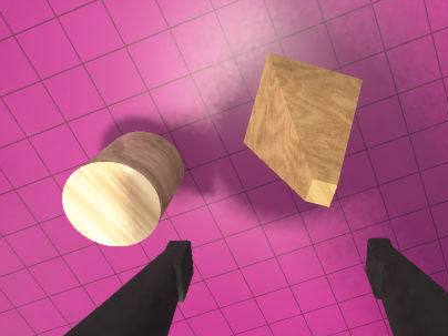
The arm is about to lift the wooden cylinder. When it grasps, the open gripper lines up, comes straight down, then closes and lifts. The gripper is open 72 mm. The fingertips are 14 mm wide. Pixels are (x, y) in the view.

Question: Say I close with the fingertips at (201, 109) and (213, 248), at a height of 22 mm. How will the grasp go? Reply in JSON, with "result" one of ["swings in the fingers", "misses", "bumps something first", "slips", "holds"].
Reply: {"result": "misses"}
